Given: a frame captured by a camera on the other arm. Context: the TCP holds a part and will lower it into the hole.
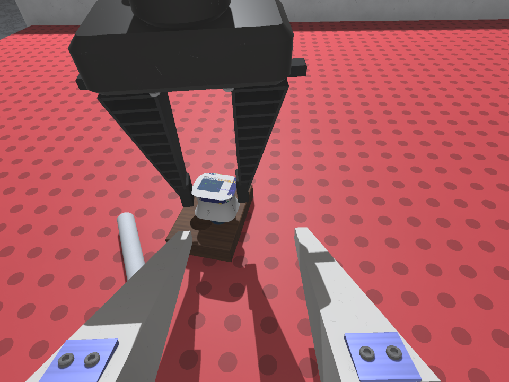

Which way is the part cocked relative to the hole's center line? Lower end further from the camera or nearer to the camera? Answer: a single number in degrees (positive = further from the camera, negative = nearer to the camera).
-1
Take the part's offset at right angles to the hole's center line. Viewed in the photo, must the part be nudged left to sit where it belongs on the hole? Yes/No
Yes
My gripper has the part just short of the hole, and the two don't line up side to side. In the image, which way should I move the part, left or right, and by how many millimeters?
Left, 14.3 mm
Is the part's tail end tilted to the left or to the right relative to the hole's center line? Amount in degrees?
Right, 1 degree
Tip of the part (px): (219, 219)
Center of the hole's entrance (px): (201, 221)
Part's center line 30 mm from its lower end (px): (215, 191)
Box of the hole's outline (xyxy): [189, 213, 212, 230]
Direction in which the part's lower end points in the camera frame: [0.01, 0.76, 0.65]
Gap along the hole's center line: 0.9 mm
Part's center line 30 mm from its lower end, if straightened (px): (214, 191)
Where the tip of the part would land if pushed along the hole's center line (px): (219, 220)
